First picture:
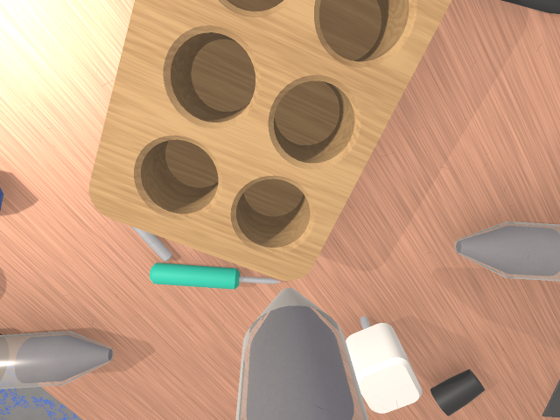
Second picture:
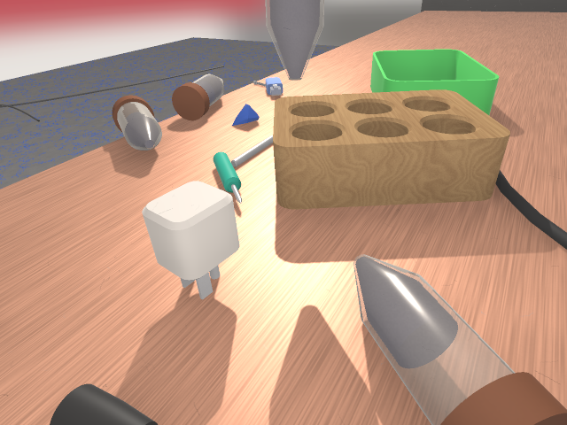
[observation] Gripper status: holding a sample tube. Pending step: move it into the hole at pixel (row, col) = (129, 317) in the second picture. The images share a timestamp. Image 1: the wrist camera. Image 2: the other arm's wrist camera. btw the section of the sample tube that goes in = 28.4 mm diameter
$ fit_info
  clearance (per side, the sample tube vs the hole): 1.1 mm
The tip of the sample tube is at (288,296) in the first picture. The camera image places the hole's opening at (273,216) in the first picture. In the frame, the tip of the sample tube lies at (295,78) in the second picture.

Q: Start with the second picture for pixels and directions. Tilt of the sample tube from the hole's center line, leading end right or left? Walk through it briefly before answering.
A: Leading end at (295,78)
30 mm back along its center line: (294,15)
If it were straight, that would be at (293,15)
The difference has a component of 2.0 px right
At about 2.04 px/mm, that's 2.0 / 2.04 = 1.0 mm
Its tail end leans asin(1.0 / 30) = 2° that way, so its leading end points left
Final answer: left
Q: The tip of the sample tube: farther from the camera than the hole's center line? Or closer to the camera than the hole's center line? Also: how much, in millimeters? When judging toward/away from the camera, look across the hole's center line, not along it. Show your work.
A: The second picture: leading end at (295,78), hole at (317,129)
The first picture: leading end at (288,296), hole at (273,216)
Let g be the gap along the axis, d the offset away from the second picture's camera, and s the offset to the right in the second picture
s ≈ -11.9 mm
In the second picture it looks 26.7 mm out along the axis: 0.93 g + 0.36 d + 0.01 s = 26.7
In the first picture it looks 5.9 mm across the axis (right is positive): -0.91 d + 0.42 s = 5.9
Solving: g = 33.5 mm, d = -12.0 mm
Final answer: 12.0 mm closer
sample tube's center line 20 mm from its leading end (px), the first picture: (292,336)
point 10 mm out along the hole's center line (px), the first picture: (272,226)
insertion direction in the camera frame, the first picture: [-0.01, -0.37, 0.93]
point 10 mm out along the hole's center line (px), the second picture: (317,113)
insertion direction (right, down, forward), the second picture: [0.04, 0.83, 0.55]
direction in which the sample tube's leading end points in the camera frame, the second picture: [0.01, 0.83, 0.56]
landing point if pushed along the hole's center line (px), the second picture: (297,137)
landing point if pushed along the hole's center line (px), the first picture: (286,251)
